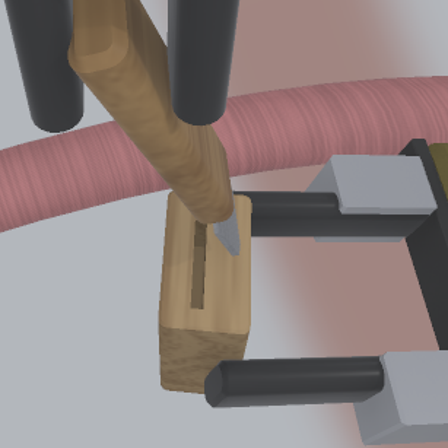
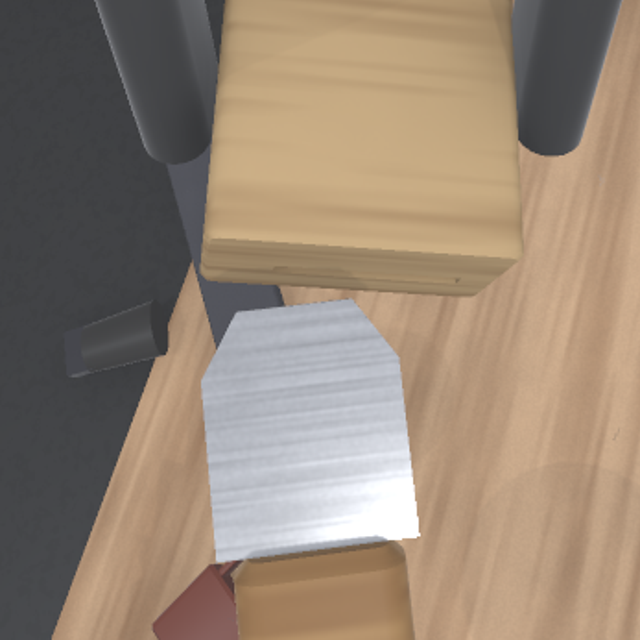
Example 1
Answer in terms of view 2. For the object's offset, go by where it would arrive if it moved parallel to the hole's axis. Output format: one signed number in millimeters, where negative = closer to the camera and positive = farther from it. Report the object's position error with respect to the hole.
-11.2
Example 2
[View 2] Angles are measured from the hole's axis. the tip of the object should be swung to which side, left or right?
right
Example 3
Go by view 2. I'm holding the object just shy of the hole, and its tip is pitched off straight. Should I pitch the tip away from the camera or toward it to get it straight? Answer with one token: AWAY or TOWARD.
AWAY
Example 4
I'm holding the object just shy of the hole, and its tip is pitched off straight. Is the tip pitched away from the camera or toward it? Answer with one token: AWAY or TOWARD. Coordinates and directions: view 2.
TOWARD
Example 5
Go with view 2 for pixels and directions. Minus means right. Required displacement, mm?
-9.8 mm
